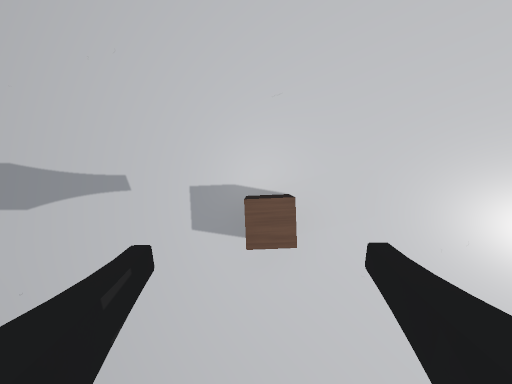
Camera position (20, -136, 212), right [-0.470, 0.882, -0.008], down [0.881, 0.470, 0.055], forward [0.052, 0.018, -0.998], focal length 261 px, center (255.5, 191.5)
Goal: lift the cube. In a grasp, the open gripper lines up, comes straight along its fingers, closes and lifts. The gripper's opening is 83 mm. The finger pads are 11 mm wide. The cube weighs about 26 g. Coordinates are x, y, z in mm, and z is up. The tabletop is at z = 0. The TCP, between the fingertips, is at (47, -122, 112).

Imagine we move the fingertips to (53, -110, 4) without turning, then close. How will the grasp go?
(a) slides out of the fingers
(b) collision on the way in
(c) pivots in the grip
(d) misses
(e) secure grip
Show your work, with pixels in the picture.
Open fingertips: (216, 229) and (319, 228)
Their height above the table: 4 mm
Way in: clear.
The fingers overlap it by 32 mm from their tips.
Width at the pads: 34 mm
Once gripped, the pads press on it head-on.
Weight: about 26 g
Center of mass: (269, 219)
The pads can hold that.
Answer: e

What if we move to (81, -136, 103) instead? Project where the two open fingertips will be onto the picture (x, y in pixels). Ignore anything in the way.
(95, 303) and (288, 301)

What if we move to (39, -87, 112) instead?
(241, 281) and (454, 279)

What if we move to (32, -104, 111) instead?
(211, 243) and (422, 241)

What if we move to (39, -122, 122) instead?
(151, 247) and (387, 244)
